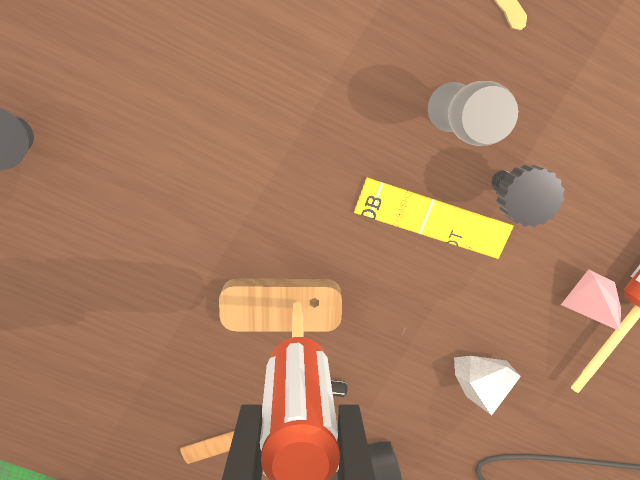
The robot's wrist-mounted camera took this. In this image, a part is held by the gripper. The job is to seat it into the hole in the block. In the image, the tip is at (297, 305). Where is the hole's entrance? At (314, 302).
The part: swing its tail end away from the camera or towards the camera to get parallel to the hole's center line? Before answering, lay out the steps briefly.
Tip at (297, 305)
50 mm back along its center line: (298, 355)
If it were straight, that would be at (294, 363)
The difference has a component of 7.2 px towards the camera
At about 2.33 px/mm, that's 7.2 / 2.33 = 3.1 mm
Its tail end leans asin(3.1 / 50) = 4° that way, so its tip points away from the camera
Final answer: Away
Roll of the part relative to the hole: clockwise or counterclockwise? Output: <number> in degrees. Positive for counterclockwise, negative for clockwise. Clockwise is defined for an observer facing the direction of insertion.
0
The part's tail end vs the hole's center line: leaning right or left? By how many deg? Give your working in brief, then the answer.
Tip at (297, 305)
50 mm back along its center line: (298, 355)
If it were straight, that would be at (294, 363)
The difference has a component of 3.9 px right
At about 2.66 px/mm, that's 3.9 / 2.66 = 1.5 mm
Its tail end leans asin(1.5 / 50) = 2° that way, so its tip points left
Final answer: Right, 2 deg
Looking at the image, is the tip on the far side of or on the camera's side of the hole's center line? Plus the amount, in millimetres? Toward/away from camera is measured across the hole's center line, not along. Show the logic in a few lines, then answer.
Tip at (297, 305), hole at (314, 302)
Gap along the axis ≈ 2.3 mm
Pushed straight in, it lands at (297, 303)
Its miss has a component of 1.0 px away from the camera
Scale that way ≈ 1.92 px/mm
Offset = 1.0 / 1.92 = 0.5 mm
Final answer: Far side, 0.5 mm
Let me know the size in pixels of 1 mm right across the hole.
2.1
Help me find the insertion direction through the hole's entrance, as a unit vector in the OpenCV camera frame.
[-0.02, -0.31, 0.95]
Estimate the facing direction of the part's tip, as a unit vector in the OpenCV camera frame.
[-0.05, -0.25, 0.97]
